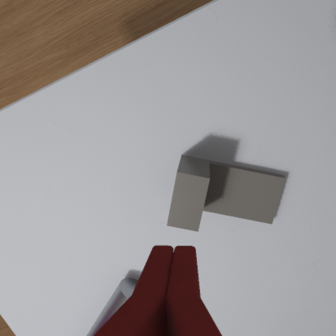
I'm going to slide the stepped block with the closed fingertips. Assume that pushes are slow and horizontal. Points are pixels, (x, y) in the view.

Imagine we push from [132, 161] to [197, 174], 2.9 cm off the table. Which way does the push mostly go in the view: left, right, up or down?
right

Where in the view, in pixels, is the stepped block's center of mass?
[207, 191]

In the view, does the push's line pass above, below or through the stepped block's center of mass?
Above it

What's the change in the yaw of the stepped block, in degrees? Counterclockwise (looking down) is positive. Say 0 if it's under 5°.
-15
